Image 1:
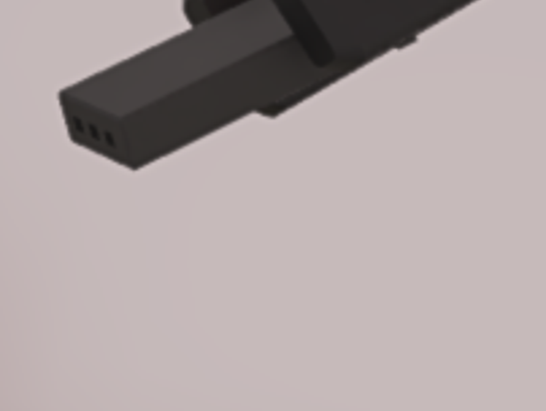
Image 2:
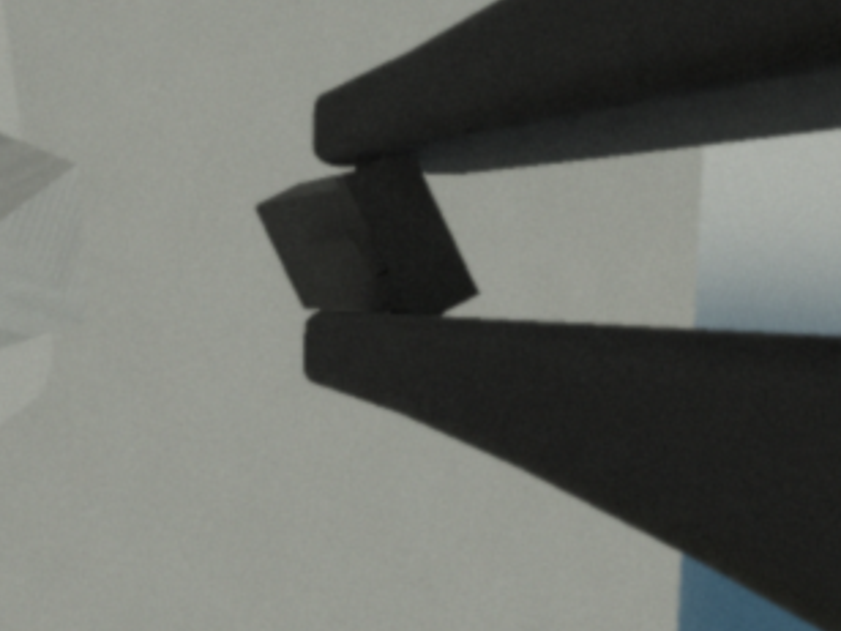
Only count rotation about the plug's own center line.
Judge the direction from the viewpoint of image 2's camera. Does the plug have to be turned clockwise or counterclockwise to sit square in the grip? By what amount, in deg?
Clockwise, 29 degrees

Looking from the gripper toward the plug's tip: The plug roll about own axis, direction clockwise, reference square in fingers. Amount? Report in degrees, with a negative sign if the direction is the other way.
-29

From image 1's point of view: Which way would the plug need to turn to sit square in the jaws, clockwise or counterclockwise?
Counterclockwise

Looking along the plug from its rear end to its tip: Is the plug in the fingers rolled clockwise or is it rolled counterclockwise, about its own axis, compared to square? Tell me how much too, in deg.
Counterclockwise, 29 degrees
